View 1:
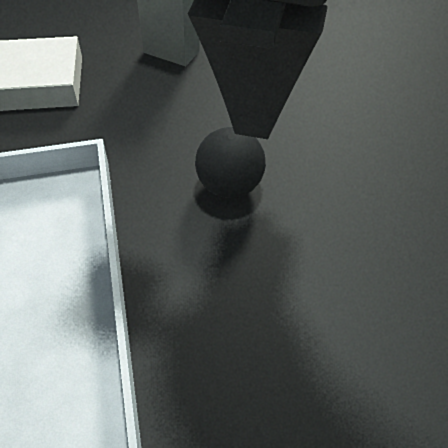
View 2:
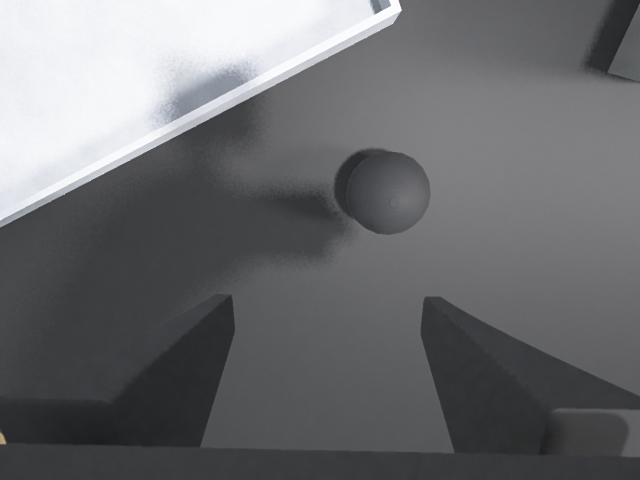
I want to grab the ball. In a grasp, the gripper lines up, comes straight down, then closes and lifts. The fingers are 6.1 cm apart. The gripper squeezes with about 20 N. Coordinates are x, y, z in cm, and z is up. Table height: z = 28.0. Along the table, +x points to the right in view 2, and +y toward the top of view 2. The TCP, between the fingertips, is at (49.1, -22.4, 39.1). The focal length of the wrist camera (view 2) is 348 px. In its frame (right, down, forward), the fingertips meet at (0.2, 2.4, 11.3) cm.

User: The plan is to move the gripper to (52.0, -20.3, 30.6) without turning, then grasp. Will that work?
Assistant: Yes.

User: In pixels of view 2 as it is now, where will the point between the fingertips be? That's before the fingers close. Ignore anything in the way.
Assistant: (382, 196)

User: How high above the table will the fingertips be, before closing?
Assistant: 2.6 cm

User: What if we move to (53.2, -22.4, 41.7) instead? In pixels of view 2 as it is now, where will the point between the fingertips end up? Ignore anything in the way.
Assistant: (489, 368)

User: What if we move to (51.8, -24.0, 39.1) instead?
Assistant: (408, 356)
